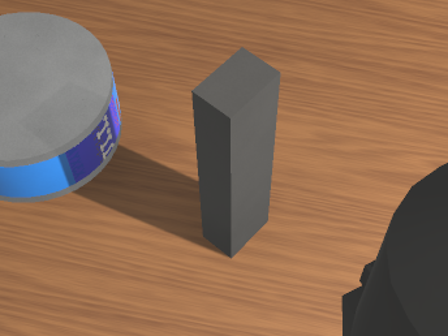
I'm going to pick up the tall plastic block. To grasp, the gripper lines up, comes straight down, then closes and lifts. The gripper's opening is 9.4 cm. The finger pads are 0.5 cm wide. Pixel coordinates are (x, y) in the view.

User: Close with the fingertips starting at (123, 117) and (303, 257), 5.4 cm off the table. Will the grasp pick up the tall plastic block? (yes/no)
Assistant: yes
